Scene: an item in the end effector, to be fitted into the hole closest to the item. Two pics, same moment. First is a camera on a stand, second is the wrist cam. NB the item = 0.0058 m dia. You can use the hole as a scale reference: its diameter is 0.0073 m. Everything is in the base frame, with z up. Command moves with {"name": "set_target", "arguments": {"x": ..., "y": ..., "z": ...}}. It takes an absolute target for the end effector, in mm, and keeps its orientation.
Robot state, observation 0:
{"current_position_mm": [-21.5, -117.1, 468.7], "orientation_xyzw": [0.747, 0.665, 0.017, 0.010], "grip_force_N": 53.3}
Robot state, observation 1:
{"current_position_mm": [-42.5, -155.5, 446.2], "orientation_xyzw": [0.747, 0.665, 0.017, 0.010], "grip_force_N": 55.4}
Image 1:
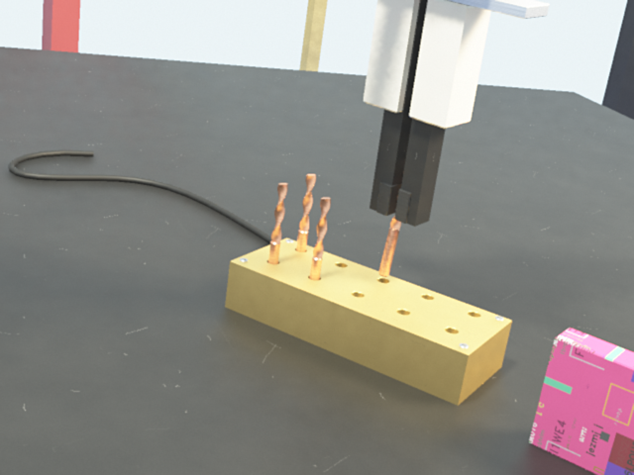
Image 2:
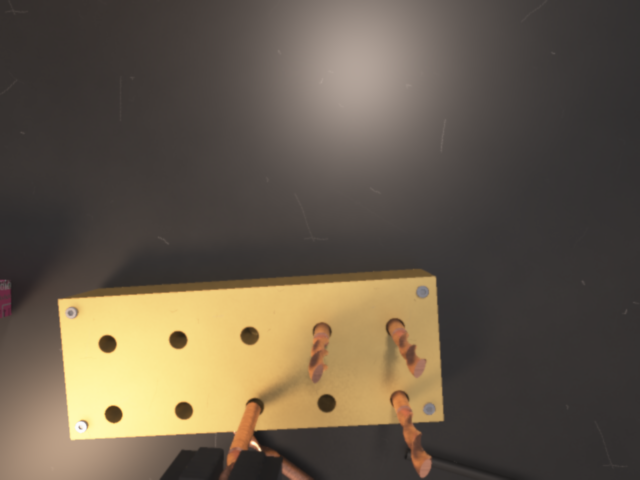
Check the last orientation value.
[0.747, 0.665, 0.017, 0.010]
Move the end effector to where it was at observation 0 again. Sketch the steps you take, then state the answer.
Now at [-42.5, -155.5, 446.2]
Move by [21.0, 38.4, 22.5]
x: -42.5 + 21.0 = -21.5
y: -155.5 + 38.4 = -117.1
z: 446.2 + 22.5 = 468.7
=> {"name": "set_target", "arguments": {"x": -21.5, "y": -117.1, "z": 468.7}}
